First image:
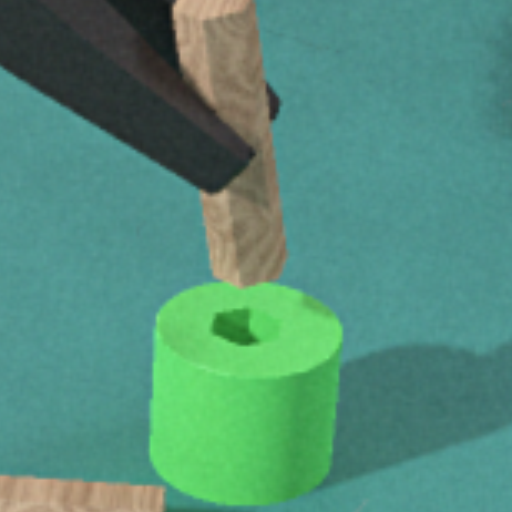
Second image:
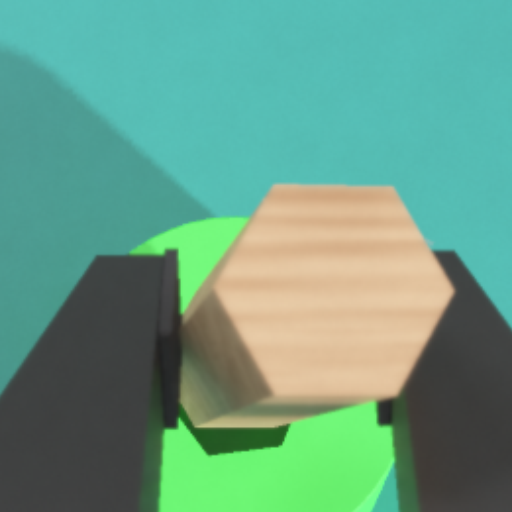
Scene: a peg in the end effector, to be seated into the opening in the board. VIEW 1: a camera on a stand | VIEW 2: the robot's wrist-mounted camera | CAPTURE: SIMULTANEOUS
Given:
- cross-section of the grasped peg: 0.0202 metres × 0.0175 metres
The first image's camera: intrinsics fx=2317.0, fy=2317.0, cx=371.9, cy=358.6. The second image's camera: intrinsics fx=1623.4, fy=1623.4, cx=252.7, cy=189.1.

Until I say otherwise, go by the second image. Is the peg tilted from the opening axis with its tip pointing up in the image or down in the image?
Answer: up

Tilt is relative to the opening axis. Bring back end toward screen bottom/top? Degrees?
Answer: Toward screen top, 8.5°

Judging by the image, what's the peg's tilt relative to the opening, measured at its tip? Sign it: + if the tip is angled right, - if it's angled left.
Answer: -7.4°

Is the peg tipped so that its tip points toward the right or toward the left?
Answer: Its tip points toward the left.

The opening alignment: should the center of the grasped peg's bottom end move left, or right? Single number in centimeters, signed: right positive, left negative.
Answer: 0.00

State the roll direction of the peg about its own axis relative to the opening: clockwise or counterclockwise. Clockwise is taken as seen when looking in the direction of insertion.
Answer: clockwise

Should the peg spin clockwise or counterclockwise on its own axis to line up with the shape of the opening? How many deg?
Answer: counterclockwise, 6.9°
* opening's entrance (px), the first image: x=246, y=326
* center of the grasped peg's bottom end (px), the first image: x=250, y=266
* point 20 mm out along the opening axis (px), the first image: x=250, y=260
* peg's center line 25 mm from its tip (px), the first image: x=238, y=184
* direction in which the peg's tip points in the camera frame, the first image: [0.08, 0.80, 0.60]
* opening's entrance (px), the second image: x=236, y=388
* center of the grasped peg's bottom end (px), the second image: x=234, y=359
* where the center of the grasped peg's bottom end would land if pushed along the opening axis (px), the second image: x=236, y=388
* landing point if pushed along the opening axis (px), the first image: x=246, y=326
